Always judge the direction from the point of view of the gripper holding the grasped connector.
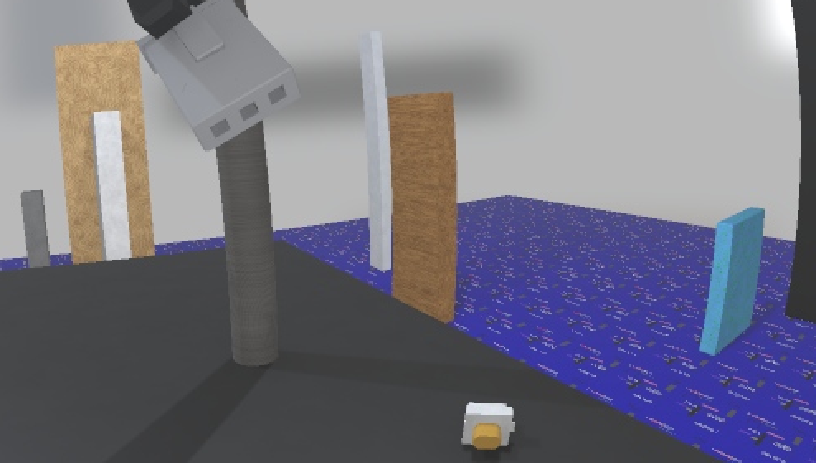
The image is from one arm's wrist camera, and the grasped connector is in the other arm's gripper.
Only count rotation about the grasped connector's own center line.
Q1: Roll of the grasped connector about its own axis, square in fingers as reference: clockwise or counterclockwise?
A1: Counterclockwise
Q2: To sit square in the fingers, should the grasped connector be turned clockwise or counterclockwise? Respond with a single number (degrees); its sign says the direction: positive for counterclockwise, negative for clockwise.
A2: -16
